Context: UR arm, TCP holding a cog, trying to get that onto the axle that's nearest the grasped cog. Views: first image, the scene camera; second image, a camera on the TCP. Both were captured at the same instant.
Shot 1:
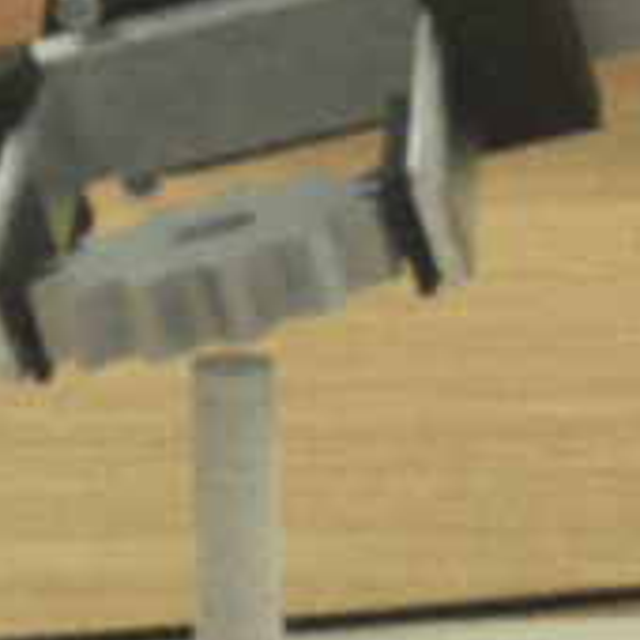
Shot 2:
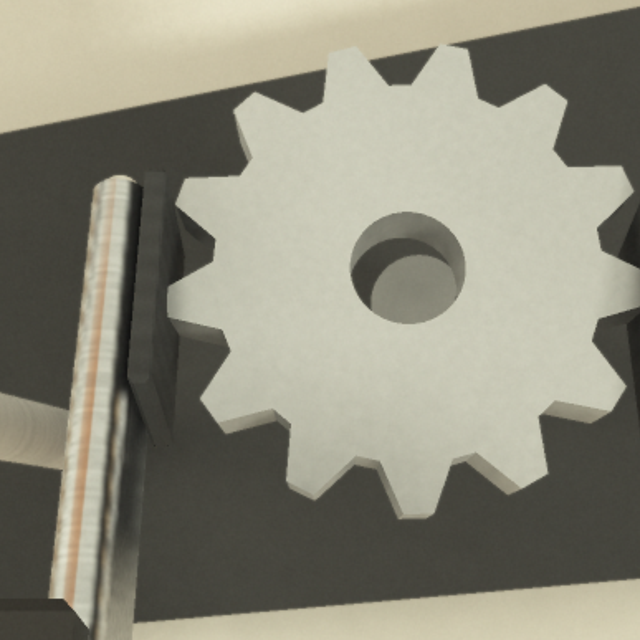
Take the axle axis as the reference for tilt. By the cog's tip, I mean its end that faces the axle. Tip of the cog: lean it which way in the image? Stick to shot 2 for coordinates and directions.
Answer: Right
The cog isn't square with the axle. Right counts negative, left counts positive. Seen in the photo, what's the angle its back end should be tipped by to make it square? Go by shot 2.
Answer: 15°
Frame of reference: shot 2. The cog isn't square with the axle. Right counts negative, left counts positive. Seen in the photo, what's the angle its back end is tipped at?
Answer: -15°
